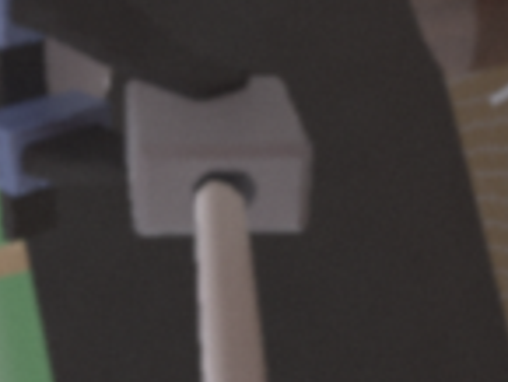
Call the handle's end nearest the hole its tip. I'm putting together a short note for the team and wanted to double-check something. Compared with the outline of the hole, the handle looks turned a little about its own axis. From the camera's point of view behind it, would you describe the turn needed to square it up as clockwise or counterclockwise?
Counterclockwise
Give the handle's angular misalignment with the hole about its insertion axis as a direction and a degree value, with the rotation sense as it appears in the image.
clockwise 19 deg
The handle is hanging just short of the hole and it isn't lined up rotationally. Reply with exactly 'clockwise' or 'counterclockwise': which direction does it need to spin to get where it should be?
counterclockwise
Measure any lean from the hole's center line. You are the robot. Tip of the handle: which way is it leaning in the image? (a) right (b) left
a
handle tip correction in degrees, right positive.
-4
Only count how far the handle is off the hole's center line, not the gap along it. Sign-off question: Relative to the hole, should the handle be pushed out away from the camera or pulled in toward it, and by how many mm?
Out away from the camera, 10 mm
